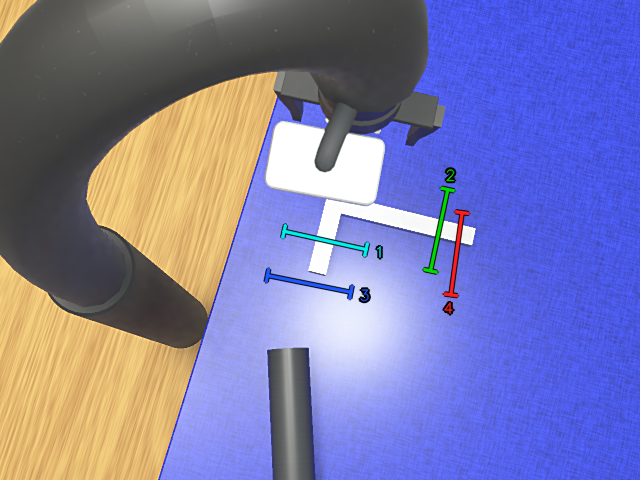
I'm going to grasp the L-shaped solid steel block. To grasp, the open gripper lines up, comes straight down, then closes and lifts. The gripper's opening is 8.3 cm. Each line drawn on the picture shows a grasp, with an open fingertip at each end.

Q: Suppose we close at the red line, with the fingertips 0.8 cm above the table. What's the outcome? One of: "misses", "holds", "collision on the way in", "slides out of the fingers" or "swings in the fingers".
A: swings in the fingers
